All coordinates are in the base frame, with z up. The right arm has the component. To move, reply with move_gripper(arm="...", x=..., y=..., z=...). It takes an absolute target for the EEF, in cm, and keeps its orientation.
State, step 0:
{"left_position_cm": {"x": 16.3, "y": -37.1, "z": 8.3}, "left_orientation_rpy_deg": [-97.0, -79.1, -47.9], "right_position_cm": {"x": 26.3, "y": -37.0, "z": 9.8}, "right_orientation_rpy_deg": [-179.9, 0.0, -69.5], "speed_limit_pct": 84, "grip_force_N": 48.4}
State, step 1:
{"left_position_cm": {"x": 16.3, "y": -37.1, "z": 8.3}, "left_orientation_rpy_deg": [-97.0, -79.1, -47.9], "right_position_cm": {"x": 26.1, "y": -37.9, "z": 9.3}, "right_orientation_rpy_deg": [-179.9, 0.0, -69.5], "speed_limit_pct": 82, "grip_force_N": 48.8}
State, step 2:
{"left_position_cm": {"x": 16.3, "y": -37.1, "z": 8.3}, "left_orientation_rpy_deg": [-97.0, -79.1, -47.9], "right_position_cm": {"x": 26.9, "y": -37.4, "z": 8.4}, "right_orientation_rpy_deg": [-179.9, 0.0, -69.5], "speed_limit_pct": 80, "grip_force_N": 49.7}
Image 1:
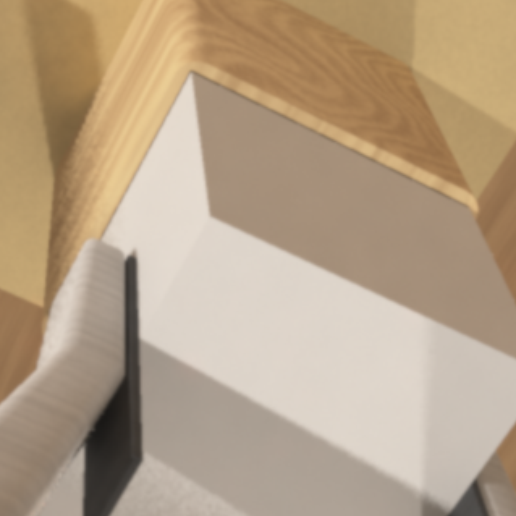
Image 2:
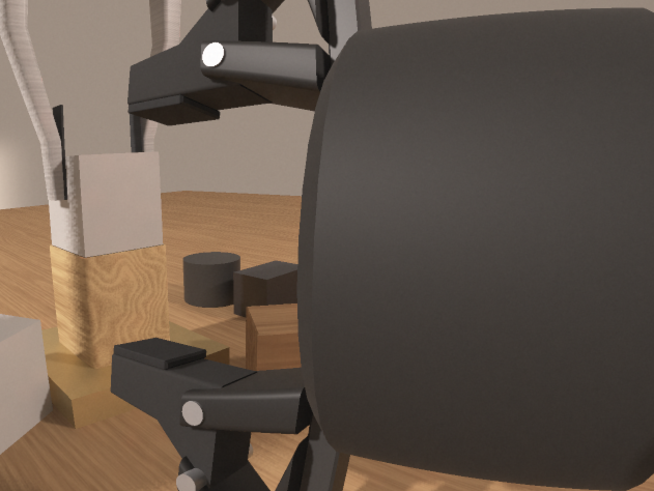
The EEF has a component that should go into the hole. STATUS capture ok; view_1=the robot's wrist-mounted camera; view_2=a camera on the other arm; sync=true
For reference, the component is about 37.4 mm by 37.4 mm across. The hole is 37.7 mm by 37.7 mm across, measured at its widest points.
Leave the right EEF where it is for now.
move_gripper(arm="right", x=26.9, y=-37.4, z=8.4)

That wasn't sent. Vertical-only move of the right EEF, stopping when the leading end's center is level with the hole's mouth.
move_gripper(arm="right", x=26.9, y=-37.4, z=8.4)
